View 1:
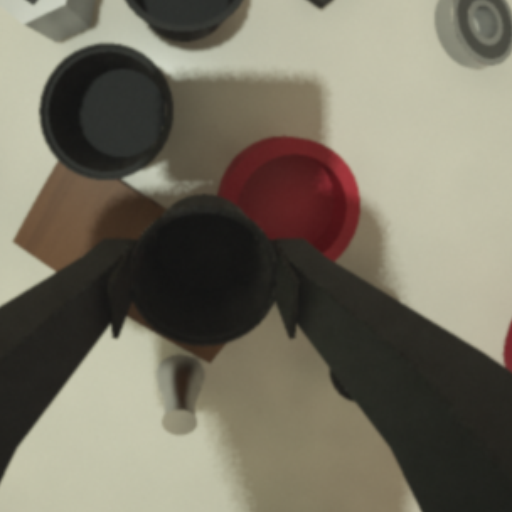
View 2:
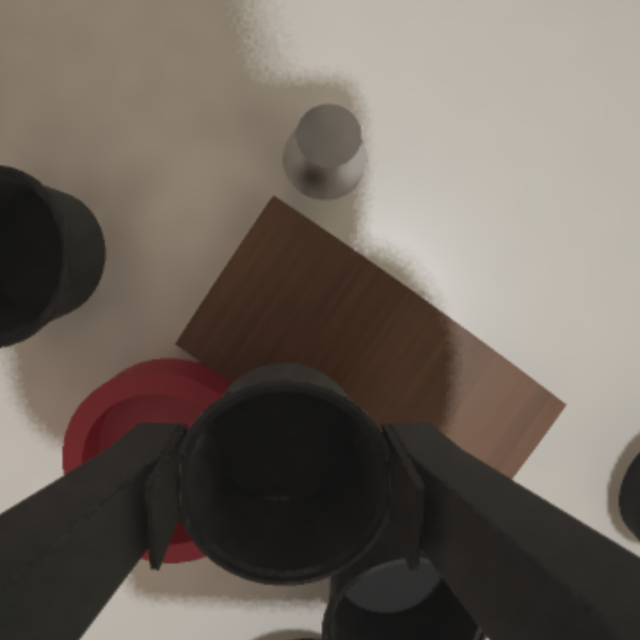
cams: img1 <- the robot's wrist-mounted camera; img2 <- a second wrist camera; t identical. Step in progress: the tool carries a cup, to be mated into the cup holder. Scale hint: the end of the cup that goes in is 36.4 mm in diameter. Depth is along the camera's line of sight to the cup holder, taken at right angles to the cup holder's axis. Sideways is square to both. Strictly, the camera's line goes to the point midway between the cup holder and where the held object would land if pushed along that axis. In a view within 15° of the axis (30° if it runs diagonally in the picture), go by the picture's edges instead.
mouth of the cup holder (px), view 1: (293, 211)
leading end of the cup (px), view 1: (203, 243)
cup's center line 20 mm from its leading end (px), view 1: (203, 262)
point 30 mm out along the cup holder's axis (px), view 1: (317, 233)
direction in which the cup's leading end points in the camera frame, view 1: [0.00, -0.14, 0.99]
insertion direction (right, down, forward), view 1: [-0.04, -0.14, 0.99]
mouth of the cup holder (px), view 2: (157, 472)
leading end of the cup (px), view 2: (284, 435)
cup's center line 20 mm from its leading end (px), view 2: (284, 462)
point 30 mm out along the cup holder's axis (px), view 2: (126, 521)
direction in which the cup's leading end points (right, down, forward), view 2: [0.00, -0.14, 0.99]
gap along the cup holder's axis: 0.9 mm
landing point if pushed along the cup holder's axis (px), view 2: (284, 434)
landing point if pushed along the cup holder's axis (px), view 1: (203, 243)

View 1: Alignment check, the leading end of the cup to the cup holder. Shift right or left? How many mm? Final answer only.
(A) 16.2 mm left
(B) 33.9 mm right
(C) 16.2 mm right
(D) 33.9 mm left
B

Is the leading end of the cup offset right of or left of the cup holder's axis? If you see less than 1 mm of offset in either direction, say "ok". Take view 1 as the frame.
left

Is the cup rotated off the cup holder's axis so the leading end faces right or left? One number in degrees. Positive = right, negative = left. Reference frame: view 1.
+1.9

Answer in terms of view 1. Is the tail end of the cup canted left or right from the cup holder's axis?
left
